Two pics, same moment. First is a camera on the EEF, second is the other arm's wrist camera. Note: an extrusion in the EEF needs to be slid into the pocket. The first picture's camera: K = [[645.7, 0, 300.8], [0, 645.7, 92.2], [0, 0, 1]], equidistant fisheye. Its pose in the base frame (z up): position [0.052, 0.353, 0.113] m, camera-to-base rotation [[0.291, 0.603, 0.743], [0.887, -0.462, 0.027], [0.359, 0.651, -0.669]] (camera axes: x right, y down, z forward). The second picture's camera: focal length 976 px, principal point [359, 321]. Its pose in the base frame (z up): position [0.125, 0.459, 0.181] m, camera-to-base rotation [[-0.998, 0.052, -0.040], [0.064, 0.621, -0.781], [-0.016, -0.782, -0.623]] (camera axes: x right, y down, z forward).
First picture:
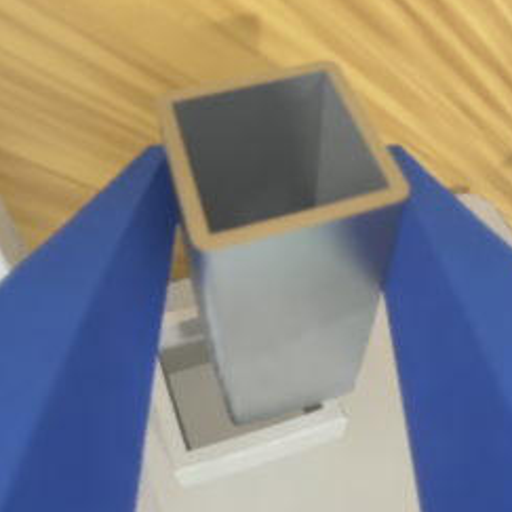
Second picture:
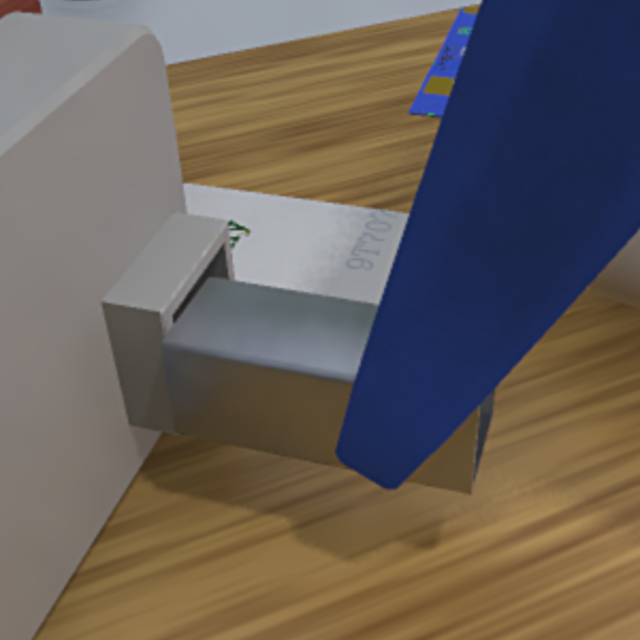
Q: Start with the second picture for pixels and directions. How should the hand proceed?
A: Move the extrusion 4.9 mm toward the top of the picture and 5.0 mm further from the camera. Then push it straight in.
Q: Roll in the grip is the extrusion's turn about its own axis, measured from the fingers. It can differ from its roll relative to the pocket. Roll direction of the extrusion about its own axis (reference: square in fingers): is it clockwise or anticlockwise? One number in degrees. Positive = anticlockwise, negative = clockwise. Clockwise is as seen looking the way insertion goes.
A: 17
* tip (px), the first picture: [275, 353]
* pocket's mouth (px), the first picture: [233, 369]
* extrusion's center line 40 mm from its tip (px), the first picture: [274, 204]
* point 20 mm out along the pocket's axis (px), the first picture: [224, 313]
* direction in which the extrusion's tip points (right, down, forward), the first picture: [-0.03, 0.72, 0.69]
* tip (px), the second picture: [194, 354]
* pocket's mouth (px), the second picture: [206, 327]
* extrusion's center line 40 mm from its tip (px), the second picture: [426, 397]
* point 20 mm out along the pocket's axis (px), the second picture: [316, 346]
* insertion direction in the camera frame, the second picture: [-0.96, -0.16, 0.23]
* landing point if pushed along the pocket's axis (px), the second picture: [190, 353]
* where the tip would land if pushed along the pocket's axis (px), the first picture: [275, 355]
